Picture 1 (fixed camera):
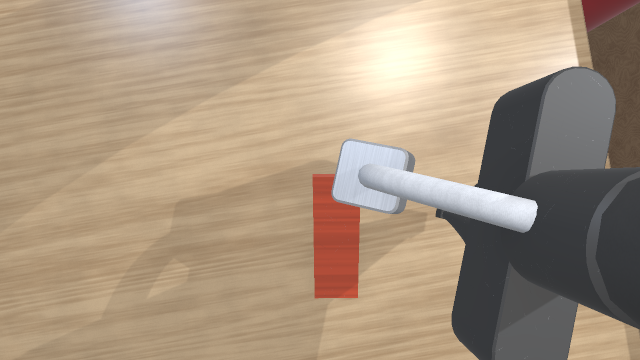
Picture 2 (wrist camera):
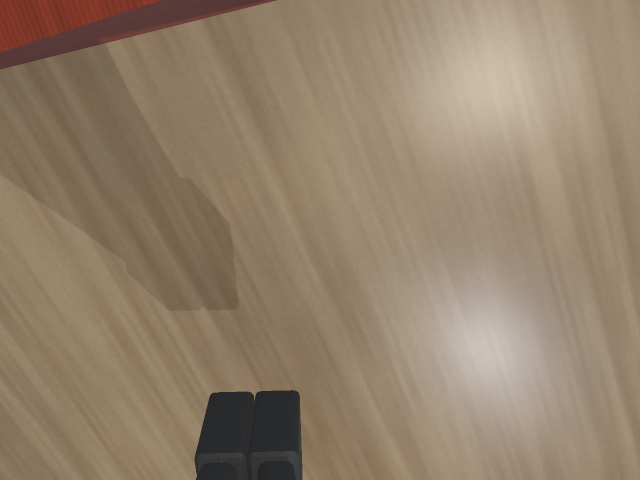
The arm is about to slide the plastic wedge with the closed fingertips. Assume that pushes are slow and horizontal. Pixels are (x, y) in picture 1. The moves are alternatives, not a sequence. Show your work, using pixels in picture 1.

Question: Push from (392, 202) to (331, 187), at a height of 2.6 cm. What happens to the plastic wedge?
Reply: Center of mass: (335, 219)
Looking along the push, its line passes 2.3 cm right of the center of mass.
Pushing on the right turns it counterclockwise.
Answer: It slides, and turns counterclockwise by about 30° (seen from above).

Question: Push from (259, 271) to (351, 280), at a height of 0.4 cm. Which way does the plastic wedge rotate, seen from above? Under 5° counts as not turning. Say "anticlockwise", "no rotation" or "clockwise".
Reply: Center of mass: (335, 219)
Looking along the push, its line passes 4.8 cm right of the center of mass.
Pushing on the right turns it counterclockwise.
Answer: anticlockwise
